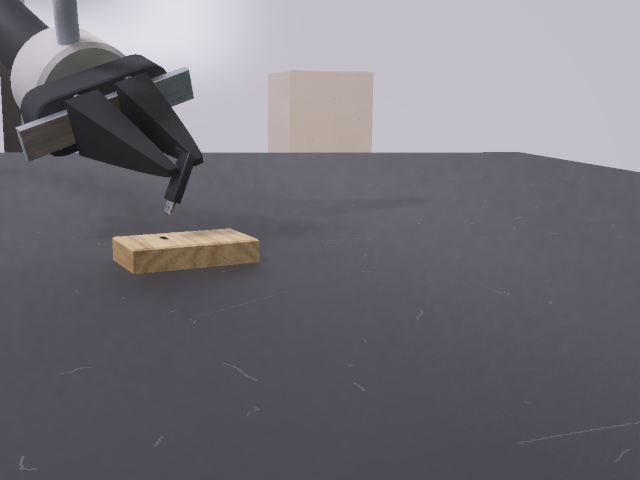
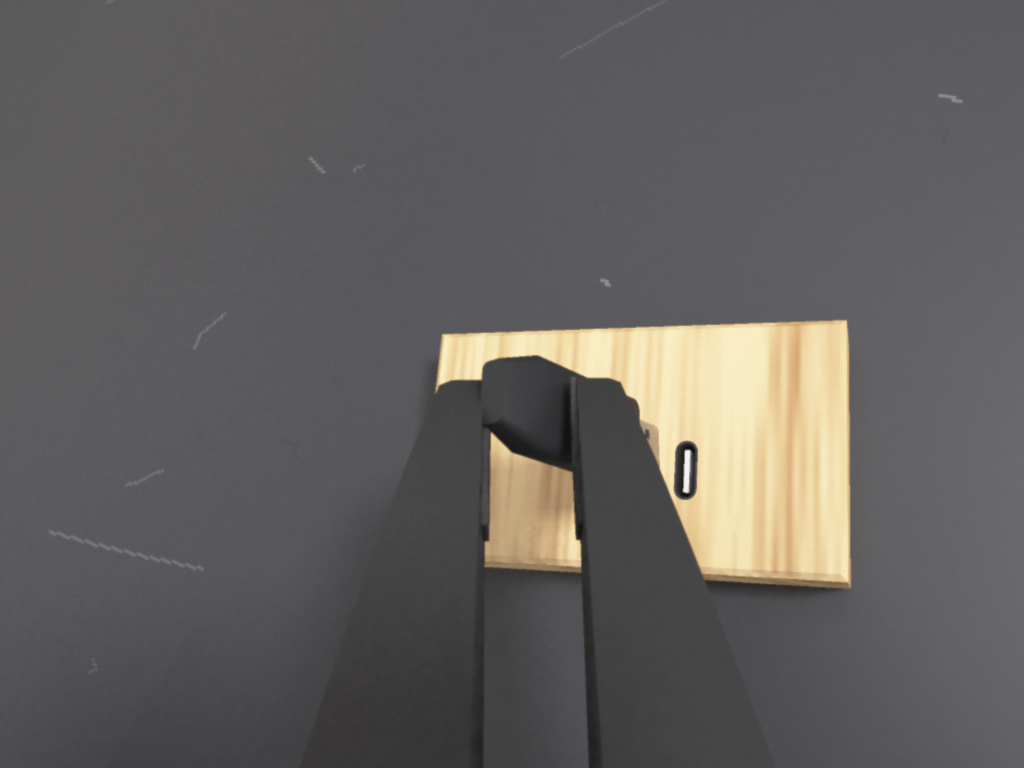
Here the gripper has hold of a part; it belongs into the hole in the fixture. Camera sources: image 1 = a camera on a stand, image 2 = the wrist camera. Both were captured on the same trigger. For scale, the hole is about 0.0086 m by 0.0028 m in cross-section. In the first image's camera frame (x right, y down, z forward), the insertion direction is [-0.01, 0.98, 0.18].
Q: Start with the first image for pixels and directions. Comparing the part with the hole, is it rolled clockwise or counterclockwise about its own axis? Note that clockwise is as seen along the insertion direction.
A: counterclockwise
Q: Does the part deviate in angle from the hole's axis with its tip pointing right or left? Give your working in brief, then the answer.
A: Tip at (167, 213)
30 mm back along its center line: (185, 160)
If it were straight, that would be at (166, 157)
The difference has a component of 19.4 px right
At about 1.91 px/mm, that's 19.4 / 1.91 = 10.2 mm
Its rear end leans asin(10.2 / 30) = 20° that way, so its tip points left
Final answer: left
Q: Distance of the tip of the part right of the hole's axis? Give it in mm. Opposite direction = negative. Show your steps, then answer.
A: Tip at (167, 213), hole at (164, 238)
Gap along the axis ≈ 13.1 mm
Pushed straight in, it lands at (168, 237)
Its miss has a component of 4.0 px right
Scale that way ≈ 1.9 px/mm
Offset = 4.0 / 1.9 = 2.1 mm
Final answer: 2.1
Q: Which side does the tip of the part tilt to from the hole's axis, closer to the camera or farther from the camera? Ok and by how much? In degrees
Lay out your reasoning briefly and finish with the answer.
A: If it were straight, the part would be seen about 82° from end-on
It's seen about 88° from end-on
Its rear end leans 88 - 82 = 6° farther from the camera, so its tip points closer to the camera
Final answer: closer, 6°
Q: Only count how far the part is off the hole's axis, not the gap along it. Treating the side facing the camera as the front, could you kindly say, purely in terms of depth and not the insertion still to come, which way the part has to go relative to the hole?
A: Toward the front
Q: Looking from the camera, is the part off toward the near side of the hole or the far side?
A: Far side
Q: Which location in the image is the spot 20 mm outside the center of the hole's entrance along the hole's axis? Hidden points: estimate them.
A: (163, 201)
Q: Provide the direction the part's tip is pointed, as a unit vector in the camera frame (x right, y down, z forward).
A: [-0.33, 0.94, 0.01]
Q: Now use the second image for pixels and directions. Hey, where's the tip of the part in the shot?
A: (652, 453)
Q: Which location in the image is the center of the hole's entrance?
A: (685, 470)
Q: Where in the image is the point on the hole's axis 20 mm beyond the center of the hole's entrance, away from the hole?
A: (658, 441)
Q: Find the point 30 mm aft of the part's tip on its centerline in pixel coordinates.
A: (515, 400)
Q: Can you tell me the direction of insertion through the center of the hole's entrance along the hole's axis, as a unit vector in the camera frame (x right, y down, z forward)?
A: [0.34, 0.28, 0.90]
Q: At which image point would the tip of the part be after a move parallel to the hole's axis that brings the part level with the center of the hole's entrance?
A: (671, 470)
